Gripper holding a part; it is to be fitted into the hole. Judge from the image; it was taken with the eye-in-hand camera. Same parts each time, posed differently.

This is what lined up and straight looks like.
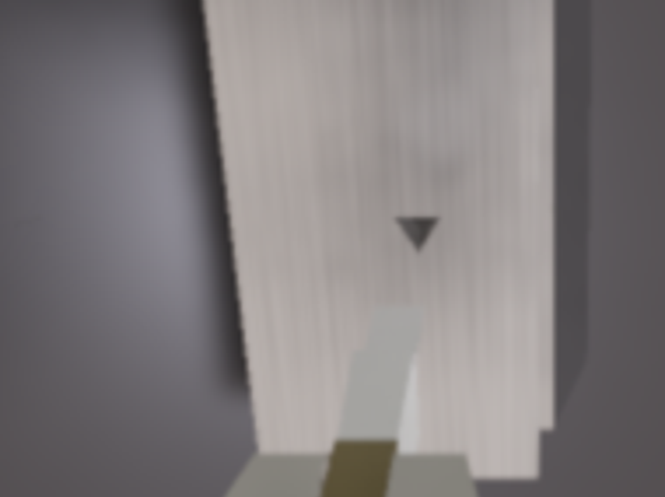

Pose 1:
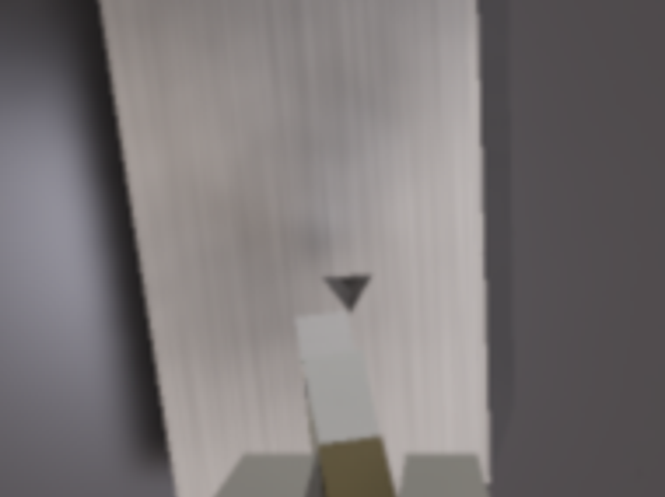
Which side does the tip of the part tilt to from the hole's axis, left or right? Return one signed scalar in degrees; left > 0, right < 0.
7
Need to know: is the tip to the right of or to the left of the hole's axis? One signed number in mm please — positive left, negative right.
3.1
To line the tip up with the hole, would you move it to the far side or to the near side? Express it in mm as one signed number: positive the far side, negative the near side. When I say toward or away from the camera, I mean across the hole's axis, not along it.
0.9
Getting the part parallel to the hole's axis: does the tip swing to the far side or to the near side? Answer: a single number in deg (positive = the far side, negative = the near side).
-1
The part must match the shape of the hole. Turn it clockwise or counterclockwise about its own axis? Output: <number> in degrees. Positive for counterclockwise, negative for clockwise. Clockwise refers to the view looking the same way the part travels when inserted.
0
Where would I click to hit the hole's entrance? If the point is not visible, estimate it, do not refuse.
(348, 288)
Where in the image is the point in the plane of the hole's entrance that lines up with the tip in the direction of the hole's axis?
(324, 281)
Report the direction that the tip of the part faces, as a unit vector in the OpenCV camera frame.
[-0.23, -0.45, 0.87]
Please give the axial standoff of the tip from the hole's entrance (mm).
11.4

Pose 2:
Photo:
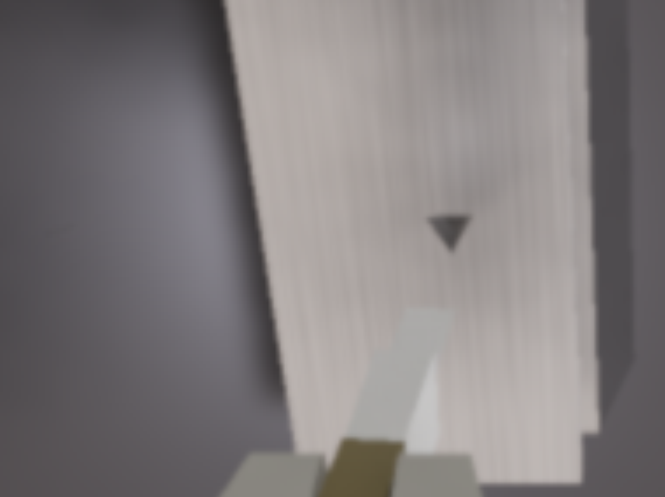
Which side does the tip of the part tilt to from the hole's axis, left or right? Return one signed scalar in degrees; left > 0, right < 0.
-3
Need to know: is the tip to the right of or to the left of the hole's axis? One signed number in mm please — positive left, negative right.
-0.4
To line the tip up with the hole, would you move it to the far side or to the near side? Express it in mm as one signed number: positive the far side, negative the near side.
-2.1
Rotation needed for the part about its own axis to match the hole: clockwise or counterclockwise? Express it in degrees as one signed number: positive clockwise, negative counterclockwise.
-2
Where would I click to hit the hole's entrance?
(449, 228)
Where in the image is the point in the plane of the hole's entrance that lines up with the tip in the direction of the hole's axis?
(449, 242)
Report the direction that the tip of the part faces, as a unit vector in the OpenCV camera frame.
[0.11, -0.47, 0.88]
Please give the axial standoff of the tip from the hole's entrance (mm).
20.5

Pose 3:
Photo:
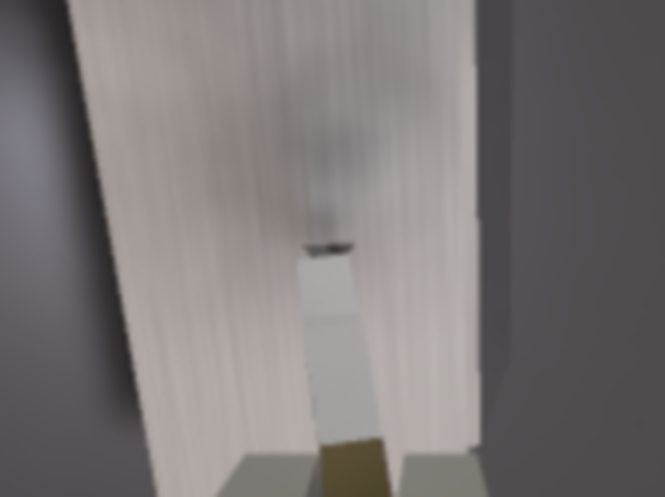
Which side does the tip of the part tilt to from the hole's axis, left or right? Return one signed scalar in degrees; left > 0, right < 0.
9
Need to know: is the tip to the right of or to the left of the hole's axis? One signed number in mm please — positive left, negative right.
0.5
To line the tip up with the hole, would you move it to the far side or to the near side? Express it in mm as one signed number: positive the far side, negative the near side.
1.6
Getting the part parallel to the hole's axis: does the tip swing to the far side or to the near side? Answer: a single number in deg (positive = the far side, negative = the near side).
7
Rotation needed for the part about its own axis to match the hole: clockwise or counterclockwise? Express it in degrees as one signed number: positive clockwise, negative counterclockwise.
1
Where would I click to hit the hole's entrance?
(329, 257)
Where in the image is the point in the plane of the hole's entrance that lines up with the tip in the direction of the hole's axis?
(326, 245)
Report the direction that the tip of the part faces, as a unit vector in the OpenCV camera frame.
[-0.20, -0.64, 0.74]
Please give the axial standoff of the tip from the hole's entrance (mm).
4.9

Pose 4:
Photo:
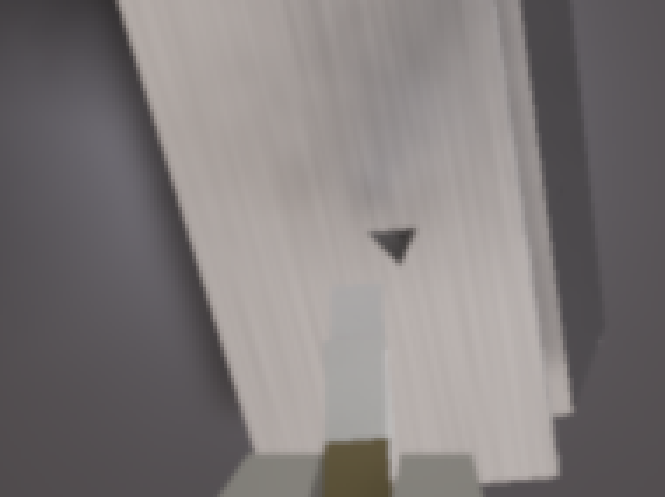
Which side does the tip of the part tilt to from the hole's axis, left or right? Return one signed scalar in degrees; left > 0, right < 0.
6
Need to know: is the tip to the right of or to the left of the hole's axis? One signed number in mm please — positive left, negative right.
3.4
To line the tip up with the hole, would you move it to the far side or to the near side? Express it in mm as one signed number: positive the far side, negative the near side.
-1.2
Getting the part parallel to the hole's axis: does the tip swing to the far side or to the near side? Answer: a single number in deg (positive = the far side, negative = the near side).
-2
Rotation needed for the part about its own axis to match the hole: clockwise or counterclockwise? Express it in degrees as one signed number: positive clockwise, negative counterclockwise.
-6
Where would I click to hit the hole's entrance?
(395, 242)
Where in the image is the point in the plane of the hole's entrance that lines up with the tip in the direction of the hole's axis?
(366, 245)
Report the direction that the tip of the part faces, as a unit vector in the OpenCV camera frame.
[-0.11, -0.55, 0.83]
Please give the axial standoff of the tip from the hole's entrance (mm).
10.7

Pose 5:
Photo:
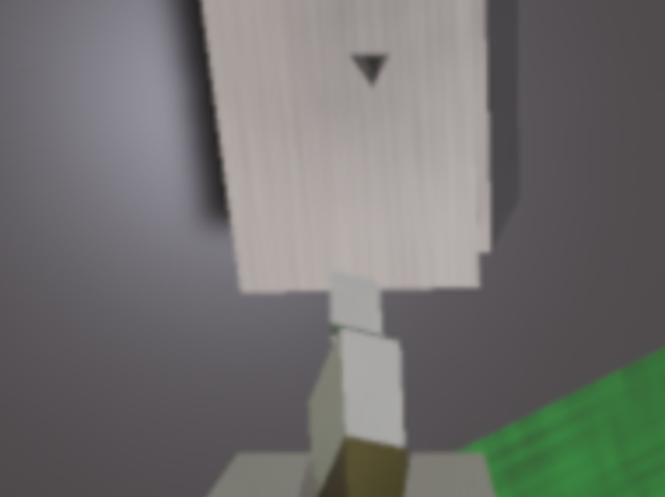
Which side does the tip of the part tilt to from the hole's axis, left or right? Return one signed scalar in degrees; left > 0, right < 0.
7
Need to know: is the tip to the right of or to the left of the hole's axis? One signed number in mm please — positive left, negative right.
-1.7
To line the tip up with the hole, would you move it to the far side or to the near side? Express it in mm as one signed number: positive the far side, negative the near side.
-0.1
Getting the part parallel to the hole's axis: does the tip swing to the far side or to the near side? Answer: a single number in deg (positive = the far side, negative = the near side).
4
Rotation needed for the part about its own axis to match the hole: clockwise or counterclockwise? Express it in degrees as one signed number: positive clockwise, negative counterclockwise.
-23
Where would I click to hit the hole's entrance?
(370, 65)
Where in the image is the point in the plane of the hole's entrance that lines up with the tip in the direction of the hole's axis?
(381, 68)
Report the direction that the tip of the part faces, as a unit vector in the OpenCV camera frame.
[-0.14, -0.58, 0.80]
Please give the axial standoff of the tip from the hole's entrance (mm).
66.2

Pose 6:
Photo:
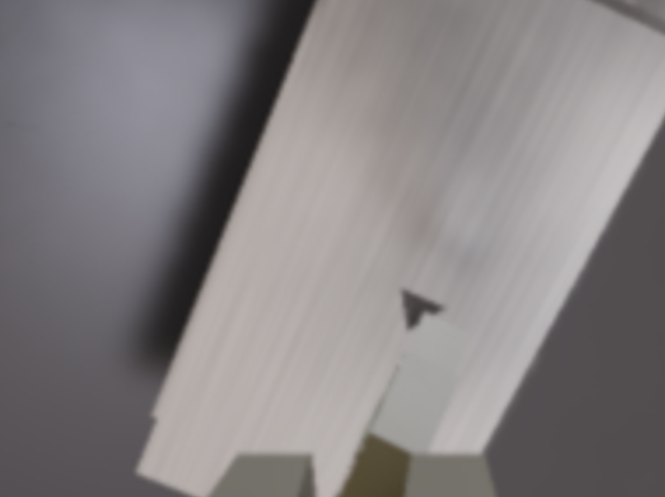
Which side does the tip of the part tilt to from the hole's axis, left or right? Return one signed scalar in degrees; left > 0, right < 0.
-5
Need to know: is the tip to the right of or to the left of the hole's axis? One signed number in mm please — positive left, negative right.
-3.6
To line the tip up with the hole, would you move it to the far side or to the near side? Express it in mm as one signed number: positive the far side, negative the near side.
3.6
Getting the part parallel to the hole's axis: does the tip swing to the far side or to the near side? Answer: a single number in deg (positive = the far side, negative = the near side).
-1
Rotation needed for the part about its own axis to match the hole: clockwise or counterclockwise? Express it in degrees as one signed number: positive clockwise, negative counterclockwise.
-2
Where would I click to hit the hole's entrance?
(418, 309)
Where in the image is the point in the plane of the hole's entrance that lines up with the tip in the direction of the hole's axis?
(451, 293)
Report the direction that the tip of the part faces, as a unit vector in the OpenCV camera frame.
[0.14, -0.42, 0.90]
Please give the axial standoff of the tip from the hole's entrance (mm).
10.5

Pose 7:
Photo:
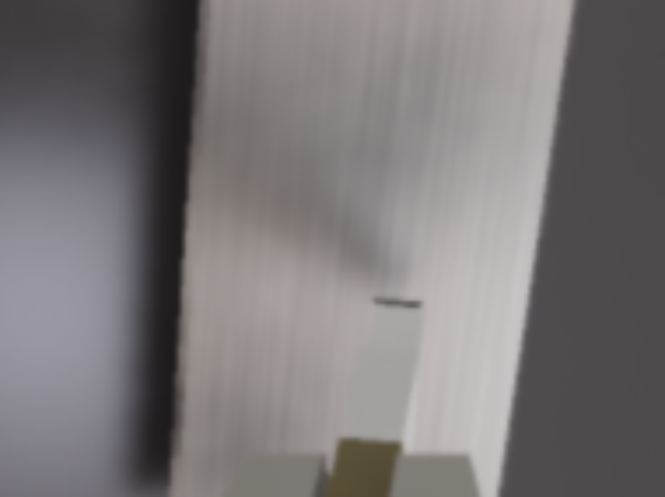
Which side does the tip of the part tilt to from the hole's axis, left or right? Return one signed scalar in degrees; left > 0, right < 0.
-9
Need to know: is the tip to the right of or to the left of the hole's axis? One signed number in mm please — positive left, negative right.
-0.4
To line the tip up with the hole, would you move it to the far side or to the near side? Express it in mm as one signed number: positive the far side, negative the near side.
2.4
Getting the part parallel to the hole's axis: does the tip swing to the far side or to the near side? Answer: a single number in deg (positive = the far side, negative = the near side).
6
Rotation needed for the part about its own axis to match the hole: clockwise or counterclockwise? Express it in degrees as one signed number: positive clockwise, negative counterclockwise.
3
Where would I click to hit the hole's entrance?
(397, 313)
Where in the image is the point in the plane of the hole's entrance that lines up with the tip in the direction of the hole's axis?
(397, 295)
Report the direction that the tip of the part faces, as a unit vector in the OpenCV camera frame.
[0.01, -0.47, 0.88]
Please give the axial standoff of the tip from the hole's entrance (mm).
7.2
